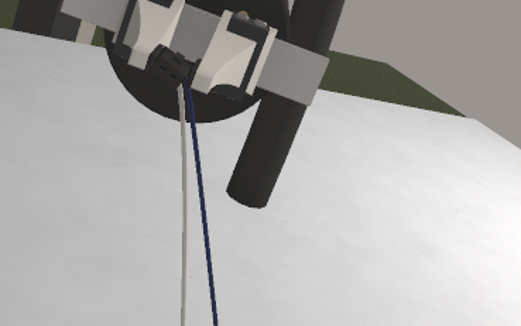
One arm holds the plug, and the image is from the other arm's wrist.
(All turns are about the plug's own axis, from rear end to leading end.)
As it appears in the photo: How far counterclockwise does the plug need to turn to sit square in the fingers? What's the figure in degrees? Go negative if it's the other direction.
18
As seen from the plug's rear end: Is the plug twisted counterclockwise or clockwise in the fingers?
counterclockwise
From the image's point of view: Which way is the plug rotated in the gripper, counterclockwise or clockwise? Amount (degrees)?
clockwise, 18 degrees
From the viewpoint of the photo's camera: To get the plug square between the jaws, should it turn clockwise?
no
